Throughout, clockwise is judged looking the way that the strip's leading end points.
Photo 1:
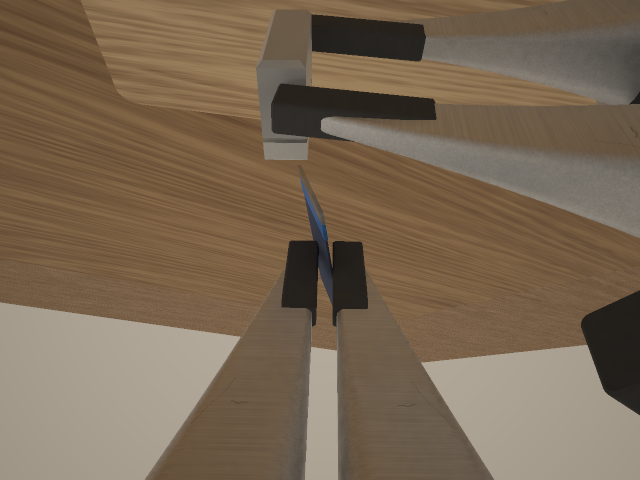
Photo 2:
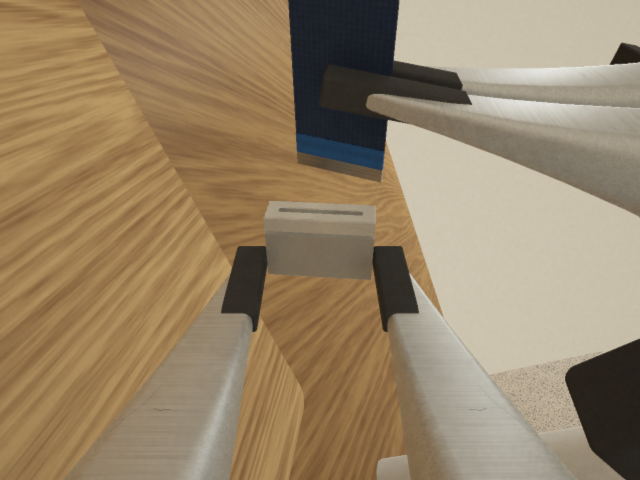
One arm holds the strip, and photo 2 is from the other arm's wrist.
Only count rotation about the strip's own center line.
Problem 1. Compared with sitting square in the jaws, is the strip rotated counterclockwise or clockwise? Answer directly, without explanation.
clockwise
